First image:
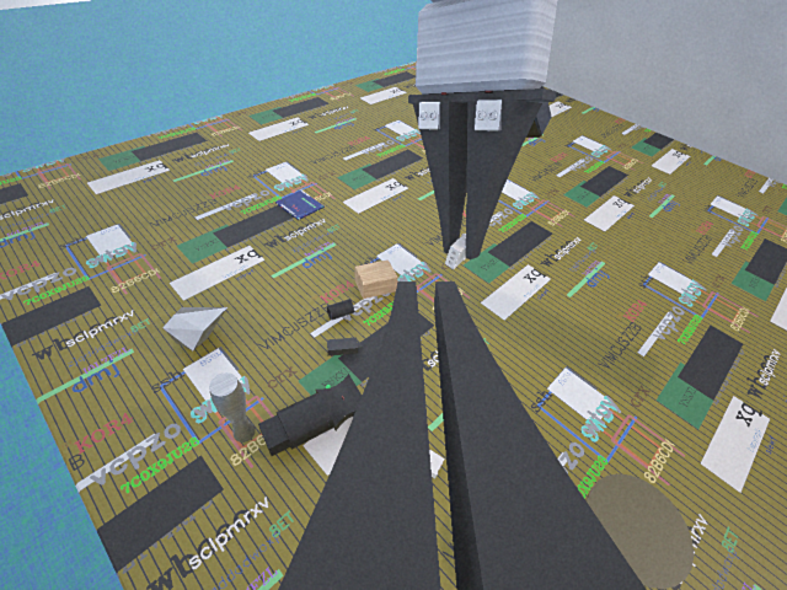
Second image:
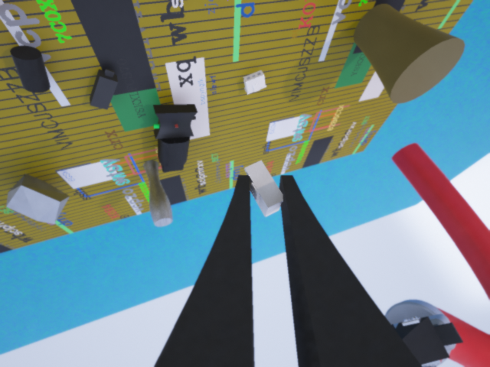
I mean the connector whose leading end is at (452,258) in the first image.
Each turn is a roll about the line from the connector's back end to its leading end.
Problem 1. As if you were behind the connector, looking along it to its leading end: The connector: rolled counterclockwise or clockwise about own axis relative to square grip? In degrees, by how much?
Counterclockwise, 27.3°
